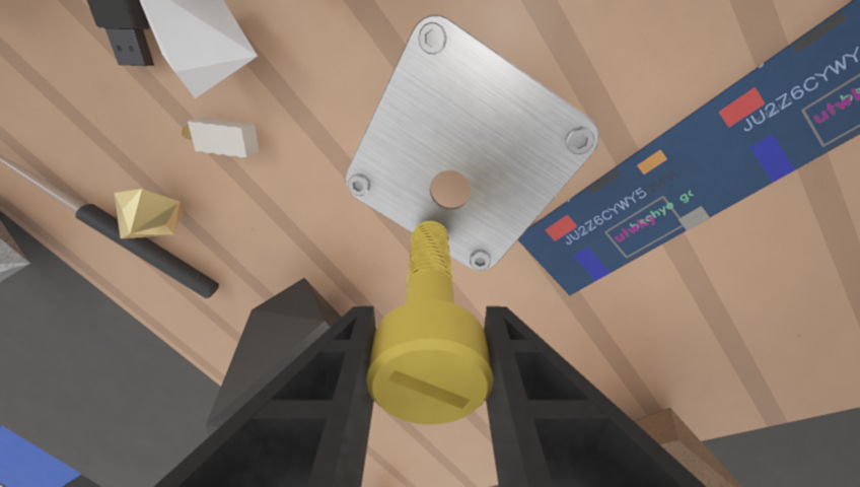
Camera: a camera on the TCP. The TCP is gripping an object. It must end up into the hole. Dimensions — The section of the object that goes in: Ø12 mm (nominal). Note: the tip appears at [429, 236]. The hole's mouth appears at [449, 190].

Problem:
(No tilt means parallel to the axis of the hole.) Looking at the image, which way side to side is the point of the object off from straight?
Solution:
Left
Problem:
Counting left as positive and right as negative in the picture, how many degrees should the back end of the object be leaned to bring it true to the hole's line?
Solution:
10°
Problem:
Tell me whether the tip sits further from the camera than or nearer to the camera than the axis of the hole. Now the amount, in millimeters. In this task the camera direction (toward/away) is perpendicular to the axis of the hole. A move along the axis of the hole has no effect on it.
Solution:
further, 16.3 mm
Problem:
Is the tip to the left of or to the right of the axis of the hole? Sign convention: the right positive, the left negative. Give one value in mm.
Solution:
-0.6
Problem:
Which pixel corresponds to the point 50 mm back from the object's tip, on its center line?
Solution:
[429, 361]
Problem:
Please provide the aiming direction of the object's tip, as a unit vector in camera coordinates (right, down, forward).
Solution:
[0.00, -0.50, 0.87]
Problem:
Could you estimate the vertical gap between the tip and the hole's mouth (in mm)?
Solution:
1.8 mm
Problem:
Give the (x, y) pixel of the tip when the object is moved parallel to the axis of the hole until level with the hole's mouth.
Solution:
[431, 234]
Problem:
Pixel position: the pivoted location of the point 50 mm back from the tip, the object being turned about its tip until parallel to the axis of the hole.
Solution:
[383, 354]
